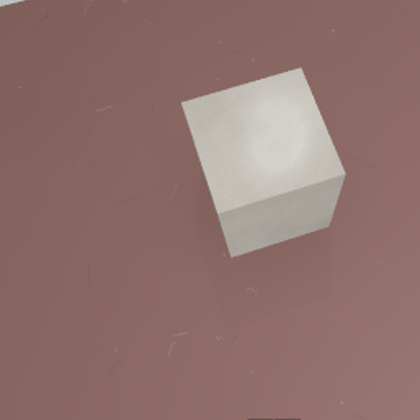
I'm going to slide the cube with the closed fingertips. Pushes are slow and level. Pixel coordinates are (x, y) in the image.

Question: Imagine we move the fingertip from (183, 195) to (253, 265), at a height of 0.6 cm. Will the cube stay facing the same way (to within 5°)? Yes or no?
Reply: No
